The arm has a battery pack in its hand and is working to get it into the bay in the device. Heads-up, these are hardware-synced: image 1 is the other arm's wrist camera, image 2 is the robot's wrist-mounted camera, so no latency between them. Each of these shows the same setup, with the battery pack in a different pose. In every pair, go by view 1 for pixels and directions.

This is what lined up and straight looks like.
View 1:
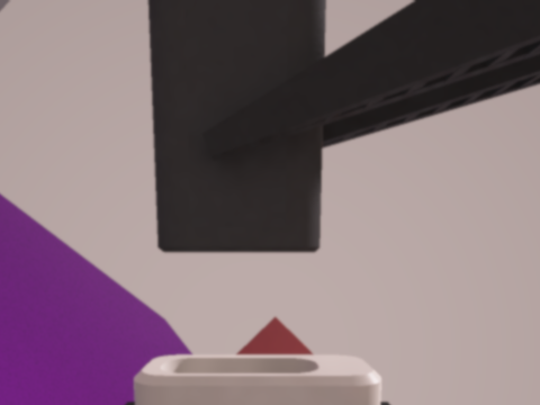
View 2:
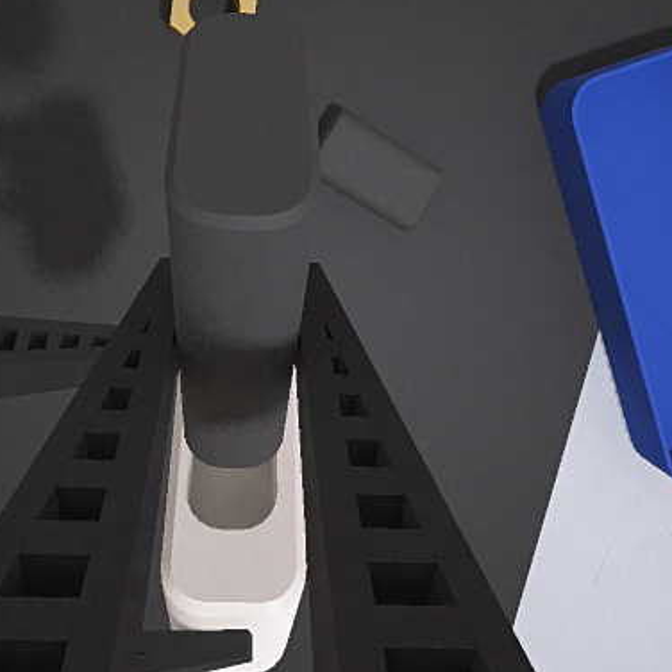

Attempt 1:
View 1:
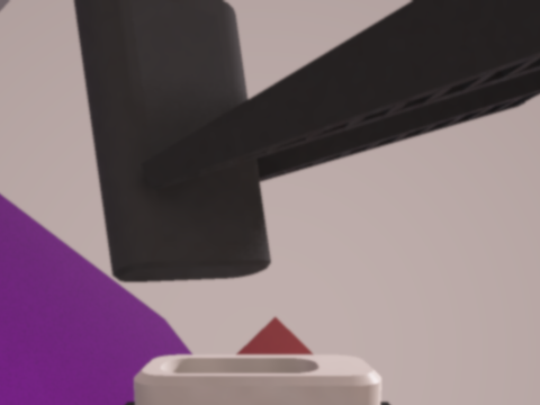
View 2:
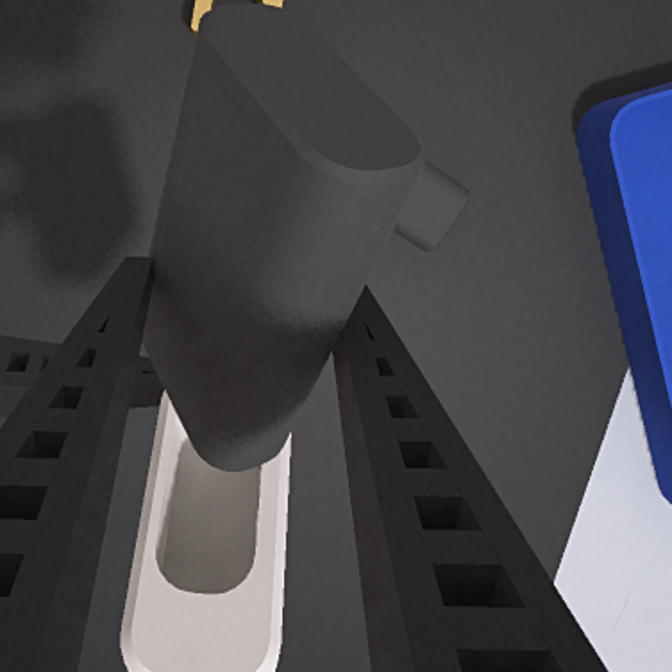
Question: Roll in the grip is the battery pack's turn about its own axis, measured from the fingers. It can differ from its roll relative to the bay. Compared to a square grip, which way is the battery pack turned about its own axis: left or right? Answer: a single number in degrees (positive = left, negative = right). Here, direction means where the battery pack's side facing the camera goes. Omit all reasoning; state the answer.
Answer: -29
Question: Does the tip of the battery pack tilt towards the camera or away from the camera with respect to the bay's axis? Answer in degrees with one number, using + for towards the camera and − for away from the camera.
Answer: 12
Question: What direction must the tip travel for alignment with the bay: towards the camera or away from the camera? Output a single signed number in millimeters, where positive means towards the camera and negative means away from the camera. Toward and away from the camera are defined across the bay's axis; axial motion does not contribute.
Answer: -1.4
